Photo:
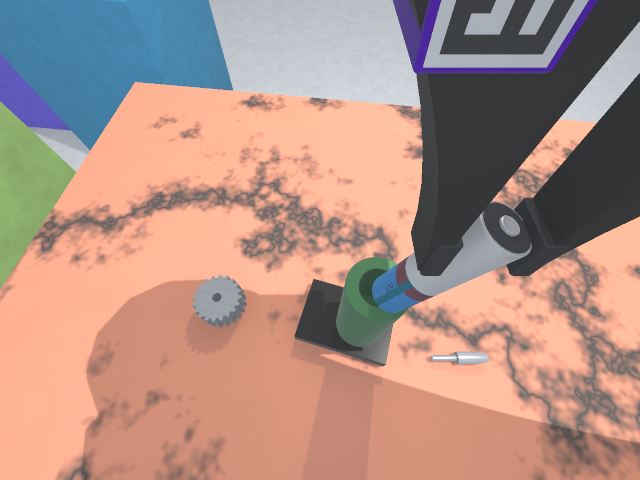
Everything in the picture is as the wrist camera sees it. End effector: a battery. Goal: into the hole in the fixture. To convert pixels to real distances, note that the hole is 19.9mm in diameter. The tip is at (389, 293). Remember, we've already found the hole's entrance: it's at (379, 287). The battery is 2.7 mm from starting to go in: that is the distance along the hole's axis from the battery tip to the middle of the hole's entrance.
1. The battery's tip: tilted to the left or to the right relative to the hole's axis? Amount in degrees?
left, 18°
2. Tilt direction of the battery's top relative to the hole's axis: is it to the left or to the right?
right
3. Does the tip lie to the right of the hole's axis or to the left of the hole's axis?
right
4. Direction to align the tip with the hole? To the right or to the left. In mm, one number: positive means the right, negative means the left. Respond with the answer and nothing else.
-3.8
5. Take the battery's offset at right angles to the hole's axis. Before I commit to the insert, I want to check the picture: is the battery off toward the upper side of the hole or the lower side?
It's off toward the lower side in the picture.
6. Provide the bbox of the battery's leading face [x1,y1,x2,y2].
[371, 275, 405, 313]
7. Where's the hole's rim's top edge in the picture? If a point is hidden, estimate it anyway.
(377, 268)
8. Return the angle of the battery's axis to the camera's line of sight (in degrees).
36°
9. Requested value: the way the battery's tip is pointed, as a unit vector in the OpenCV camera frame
[-0.33, 0.43, 0.84]
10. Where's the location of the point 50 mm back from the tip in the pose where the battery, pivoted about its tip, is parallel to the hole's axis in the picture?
(423, 244)
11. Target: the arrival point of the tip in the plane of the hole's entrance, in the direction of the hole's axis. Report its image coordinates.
(387, 295)
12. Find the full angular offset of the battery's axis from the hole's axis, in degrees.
18°
